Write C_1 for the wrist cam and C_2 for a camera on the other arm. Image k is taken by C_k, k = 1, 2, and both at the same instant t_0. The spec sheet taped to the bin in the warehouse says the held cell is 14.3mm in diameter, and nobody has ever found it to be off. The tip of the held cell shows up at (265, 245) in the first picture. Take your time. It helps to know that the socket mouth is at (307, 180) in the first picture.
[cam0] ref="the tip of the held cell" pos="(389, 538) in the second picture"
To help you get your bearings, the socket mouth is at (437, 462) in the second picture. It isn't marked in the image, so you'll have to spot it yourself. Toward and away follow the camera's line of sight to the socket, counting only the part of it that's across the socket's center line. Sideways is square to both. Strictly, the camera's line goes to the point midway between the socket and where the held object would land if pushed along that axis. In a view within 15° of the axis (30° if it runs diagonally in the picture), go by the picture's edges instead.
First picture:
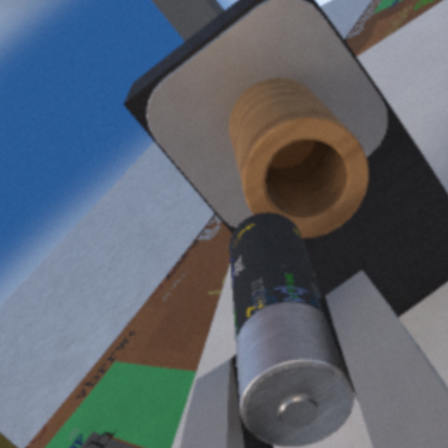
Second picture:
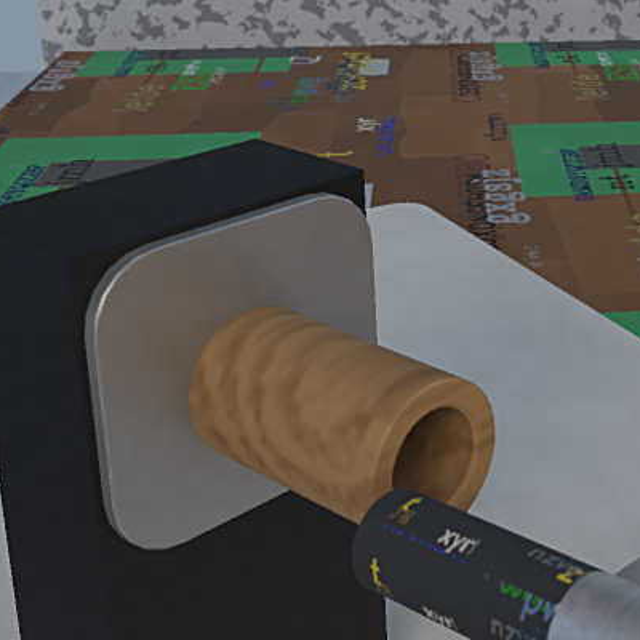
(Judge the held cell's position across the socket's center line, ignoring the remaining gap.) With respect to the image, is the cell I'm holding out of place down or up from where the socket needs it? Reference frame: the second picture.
down
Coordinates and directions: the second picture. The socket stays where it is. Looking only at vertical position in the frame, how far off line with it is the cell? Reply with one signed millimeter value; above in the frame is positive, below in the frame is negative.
-12 mm
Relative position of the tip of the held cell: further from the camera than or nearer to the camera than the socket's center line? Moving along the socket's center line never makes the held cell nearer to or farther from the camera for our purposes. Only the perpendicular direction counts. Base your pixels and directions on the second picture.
Nearer
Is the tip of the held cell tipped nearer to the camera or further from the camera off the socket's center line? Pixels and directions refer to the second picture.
Further
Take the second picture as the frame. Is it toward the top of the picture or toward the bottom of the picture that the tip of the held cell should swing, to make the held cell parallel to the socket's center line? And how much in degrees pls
Up, 2°
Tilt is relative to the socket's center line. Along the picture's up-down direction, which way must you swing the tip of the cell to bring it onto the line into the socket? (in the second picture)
Upward
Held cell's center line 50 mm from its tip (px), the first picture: (298, 407)
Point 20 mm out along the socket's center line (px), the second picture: (538, 508)
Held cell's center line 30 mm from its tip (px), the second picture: (551, 613)
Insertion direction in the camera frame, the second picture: [-0.78, -0.19, 0.60]
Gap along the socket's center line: 5 mm
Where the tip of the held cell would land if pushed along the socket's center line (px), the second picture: (366, 526)
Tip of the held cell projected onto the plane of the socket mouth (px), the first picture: (263, 235)
